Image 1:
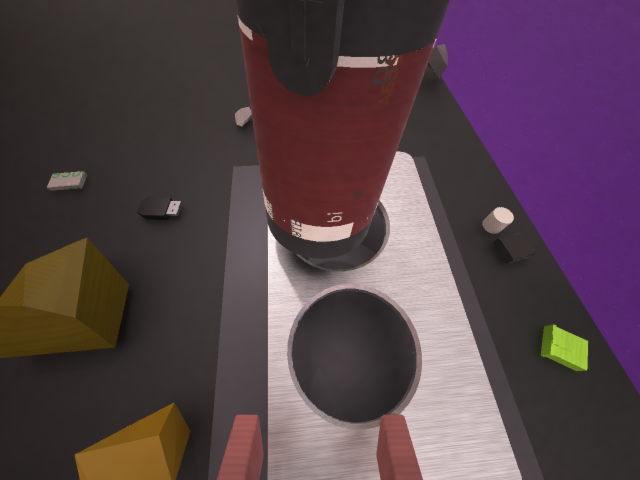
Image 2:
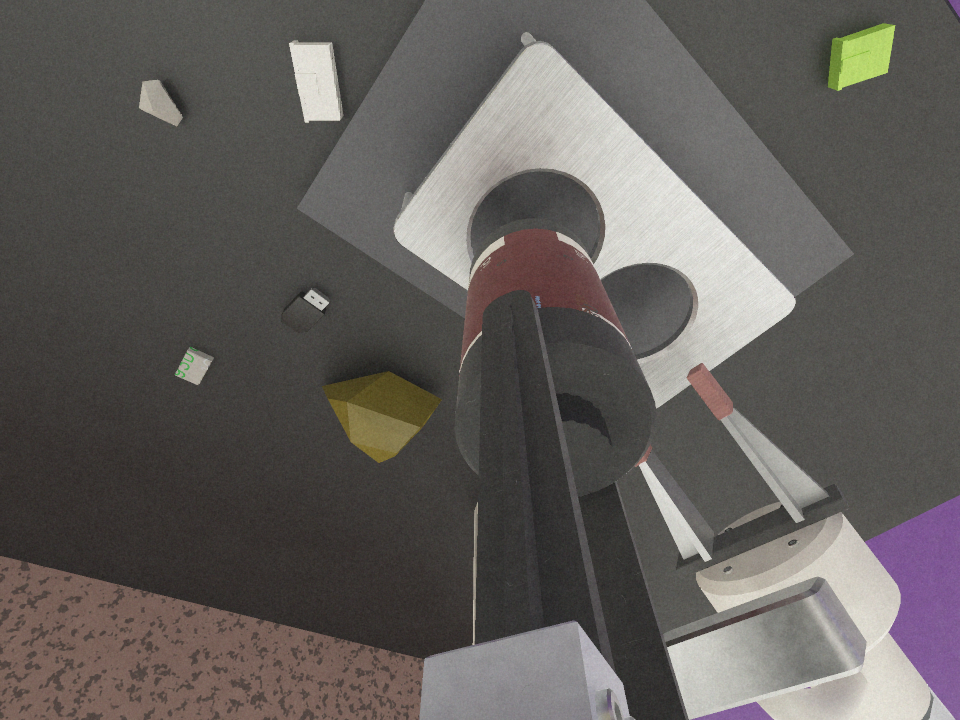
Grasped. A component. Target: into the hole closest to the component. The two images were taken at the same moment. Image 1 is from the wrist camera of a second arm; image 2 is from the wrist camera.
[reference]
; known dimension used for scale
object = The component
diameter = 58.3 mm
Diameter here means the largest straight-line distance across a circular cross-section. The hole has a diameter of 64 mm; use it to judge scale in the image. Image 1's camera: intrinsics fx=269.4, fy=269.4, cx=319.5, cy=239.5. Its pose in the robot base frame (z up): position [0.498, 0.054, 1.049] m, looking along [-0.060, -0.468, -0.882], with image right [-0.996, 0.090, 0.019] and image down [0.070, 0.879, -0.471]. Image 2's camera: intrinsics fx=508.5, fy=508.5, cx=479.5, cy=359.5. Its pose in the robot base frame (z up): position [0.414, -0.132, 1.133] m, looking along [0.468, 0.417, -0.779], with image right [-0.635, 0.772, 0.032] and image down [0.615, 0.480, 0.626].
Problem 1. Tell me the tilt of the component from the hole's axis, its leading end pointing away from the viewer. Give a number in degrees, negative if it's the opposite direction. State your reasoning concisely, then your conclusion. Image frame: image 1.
Leading end at [318, 217]
50 mm back along its center line: [326, 141]
If it were straight, that would be at [320, 151]
The difference has a component of 10.9 px away from the viewer
At about 1.72 px/mm, that's 10.9 / 1.72 = 6.3 mm
Its rear end leans asin(6.3 / 50) = 7° that way, so its leading end points toward the viewer
Answer: -7
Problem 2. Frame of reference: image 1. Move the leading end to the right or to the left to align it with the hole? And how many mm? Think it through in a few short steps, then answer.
Leading end at [318, 217], hole at [336, 221]
Gap along the axis ≈ 14.9 mm
Pushed straight in, it lands at [318, 230]
Its miss has a component of 17.6 px to the left
Scale that way ≈ 1.59 px/mm
Offset = 17.6 / 1.59 = 11.1 mm
Answer: Right, 11.1 mm
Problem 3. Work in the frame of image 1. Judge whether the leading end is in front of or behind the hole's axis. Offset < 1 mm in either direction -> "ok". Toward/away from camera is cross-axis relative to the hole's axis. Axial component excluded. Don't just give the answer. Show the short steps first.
Image 1: leading end at [318, 217], hole at [336, 221]
Image 2: leading end at [529, 277], hole at [535, 238]
Let g be the gap along the axis, d the offset away from image 1's camera, and s the offset to the right in image 1
s ≈ -11.1 mm
In image 1 it looks 1.1 mm out along the axis: 0.53 g + 0.84 d + 0.05 s = 1.1
In image 2 it looks 16.7 mm out along the axis: 0.45 g - 0.82 d - 0.35 s = 16.7
Solving: g = 14.9 mm, d = -7.4 mm
Answer: In front
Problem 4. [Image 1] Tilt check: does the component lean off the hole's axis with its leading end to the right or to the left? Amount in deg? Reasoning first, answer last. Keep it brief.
Leading end at [318, 217]
50 mm back along its center line: [326, 141]
If it were straight, that would be at [320, 151]
The difference has a component of 4.6 px to the right
At about 2.39 px/mm, that's 4.6 / 2.39 = 1.9 mm
Its rear end leans asin(1.9 / 50) = 2° that way, so its leading end points to the left
Answer: Left, 2°
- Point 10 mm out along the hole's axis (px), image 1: [337, 212]
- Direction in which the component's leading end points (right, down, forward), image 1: [-0.07, 0.58, 0.81]
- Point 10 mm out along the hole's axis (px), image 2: [538, 248]
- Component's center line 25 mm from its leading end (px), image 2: [533, 299]
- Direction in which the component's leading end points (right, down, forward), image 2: [0.02, -0.53, 0.85]
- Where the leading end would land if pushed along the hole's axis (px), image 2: [526, 262]
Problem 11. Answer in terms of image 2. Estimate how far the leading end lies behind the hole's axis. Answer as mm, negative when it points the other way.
11.4
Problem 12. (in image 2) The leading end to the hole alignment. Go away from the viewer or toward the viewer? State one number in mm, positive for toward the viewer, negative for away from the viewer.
11.4
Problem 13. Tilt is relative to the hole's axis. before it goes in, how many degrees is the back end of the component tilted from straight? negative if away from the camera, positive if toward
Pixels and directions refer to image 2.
+8°
